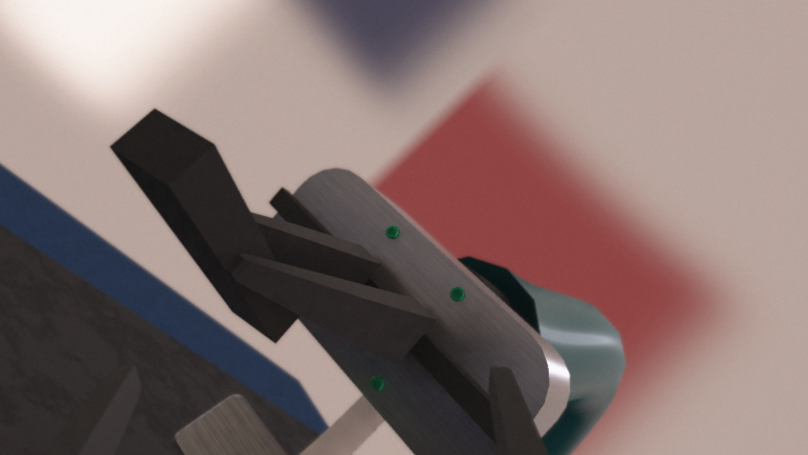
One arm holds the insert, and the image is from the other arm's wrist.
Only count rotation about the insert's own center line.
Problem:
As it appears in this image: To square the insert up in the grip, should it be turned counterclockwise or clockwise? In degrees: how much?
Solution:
Clockwise, 13 degrees
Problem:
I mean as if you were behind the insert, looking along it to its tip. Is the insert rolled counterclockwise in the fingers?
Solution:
No
